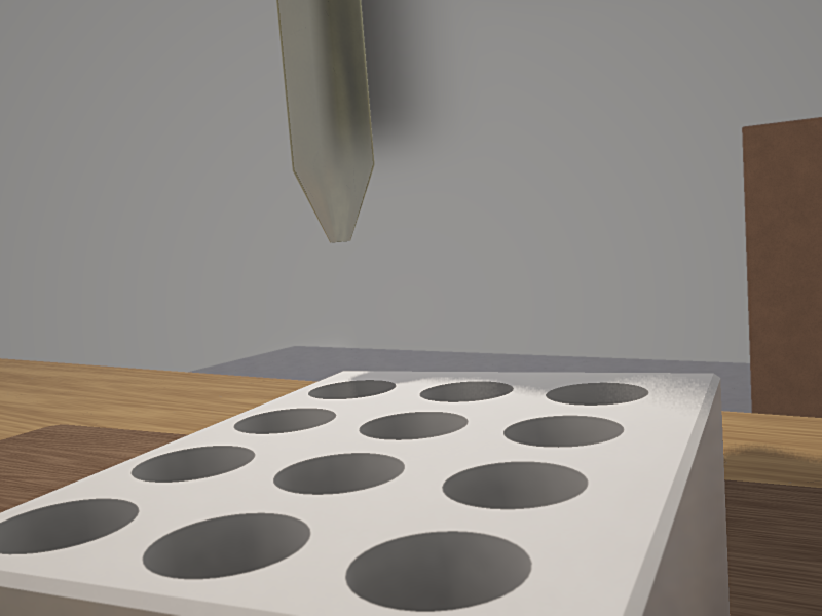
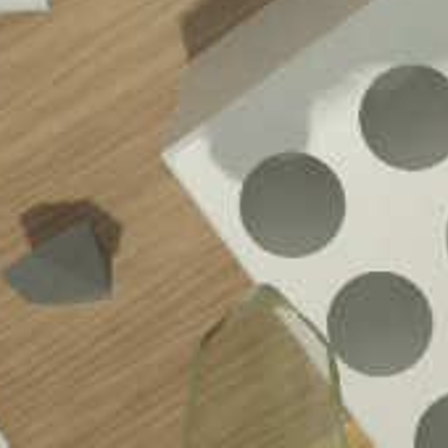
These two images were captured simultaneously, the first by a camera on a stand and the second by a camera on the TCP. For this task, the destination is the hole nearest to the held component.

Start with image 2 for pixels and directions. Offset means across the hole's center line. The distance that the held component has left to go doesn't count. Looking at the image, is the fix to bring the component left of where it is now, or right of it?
The fix is to bring it right.
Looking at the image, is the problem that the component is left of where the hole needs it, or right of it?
It's left of it.
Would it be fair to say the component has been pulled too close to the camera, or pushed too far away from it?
pulled
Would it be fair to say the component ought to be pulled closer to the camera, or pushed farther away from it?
pushed
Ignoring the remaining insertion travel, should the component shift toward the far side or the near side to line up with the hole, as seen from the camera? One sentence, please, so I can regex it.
It should shift toward the far side.
